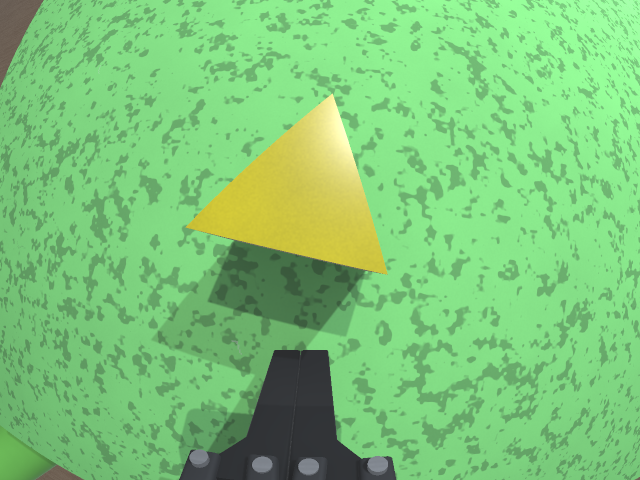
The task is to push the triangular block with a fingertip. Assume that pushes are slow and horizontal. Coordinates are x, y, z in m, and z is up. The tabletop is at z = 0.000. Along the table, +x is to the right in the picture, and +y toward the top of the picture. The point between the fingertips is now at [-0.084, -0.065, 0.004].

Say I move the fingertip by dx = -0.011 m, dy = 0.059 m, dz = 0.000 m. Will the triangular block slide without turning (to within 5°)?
No.

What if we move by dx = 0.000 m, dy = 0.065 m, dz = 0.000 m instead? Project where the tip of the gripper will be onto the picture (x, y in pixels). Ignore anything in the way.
[302, 194]

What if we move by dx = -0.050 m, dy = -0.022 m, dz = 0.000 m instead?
[181, 413]

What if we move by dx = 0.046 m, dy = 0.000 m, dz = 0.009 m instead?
[432, 378]

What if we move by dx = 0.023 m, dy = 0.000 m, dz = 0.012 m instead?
[369, 384]

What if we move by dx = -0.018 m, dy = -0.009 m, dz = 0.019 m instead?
[242, 413]
